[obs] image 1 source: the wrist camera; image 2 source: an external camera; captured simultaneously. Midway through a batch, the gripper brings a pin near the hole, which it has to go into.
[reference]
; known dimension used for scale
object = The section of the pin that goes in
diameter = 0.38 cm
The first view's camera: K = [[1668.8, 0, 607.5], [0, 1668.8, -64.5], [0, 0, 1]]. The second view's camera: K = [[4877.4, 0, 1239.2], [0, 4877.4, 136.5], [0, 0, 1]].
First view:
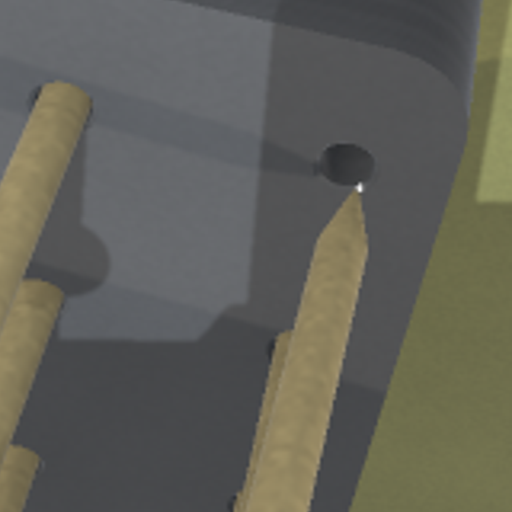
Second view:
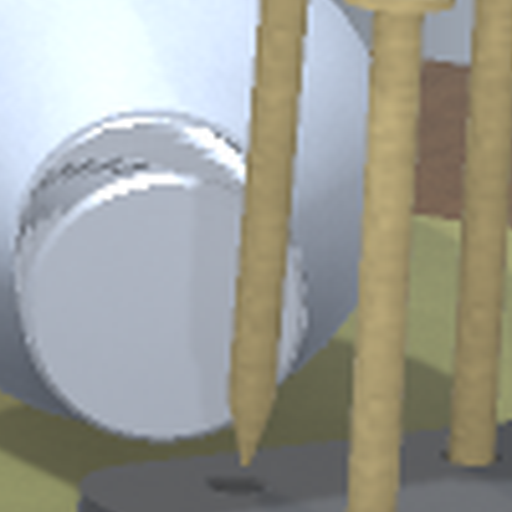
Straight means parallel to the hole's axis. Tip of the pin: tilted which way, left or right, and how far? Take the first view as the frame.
2° to the right
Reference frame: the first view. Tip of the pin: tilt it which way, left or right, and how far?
2° to the left
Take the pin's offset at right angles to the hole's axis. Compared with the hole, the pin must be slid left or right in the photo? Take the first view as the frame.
Left
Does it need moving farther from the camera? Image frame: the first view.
No.
